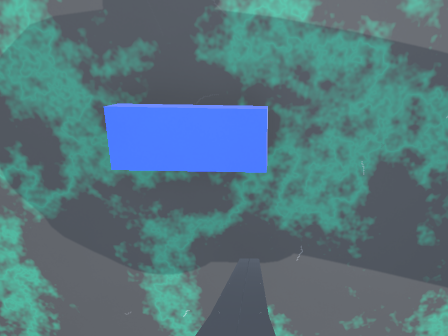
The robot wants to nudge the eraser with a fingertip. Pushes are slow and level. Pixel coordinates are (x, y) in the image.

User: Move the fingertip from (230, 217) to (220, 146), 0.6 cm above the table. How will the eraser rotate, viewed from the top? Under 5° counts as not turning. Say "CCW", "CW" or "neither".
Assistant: CCW
